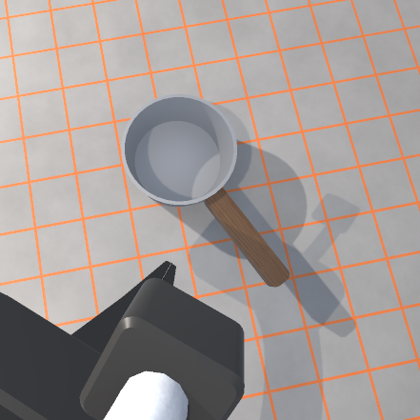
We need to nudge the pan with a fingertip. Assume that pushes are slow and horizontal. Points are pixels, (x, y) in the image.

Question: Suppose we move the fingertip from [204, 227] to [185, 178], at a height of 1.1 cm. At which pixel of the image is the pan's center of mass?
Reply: [182, 163]

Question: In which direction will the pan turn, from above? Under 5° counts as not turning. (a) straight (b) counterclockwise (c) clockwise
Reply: a
